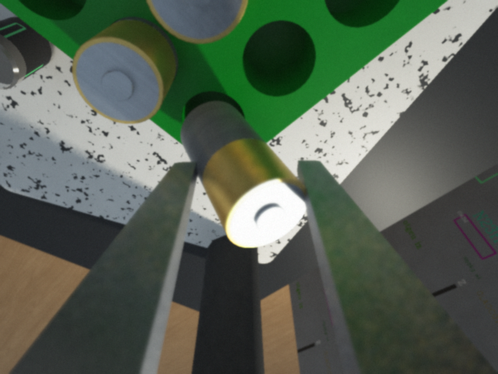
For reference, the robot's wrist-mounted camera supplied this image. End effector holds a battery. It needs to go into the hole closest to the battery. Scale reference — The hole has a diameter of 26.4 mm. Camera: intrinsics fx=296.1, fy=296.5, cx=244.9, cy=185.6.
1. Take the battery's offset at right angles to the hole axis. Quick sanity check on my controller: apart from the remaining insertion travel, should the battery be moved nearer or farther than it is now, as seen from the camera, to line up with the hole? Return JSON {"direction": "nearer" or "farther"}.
{"direction": "nearer"}

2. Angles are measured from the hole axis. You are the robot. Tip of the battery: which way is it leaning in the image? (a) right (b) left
b

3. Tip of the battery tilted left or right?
Left

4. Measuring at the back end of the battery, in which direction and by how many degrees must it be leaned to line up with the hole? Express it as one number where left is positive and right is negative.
+23°
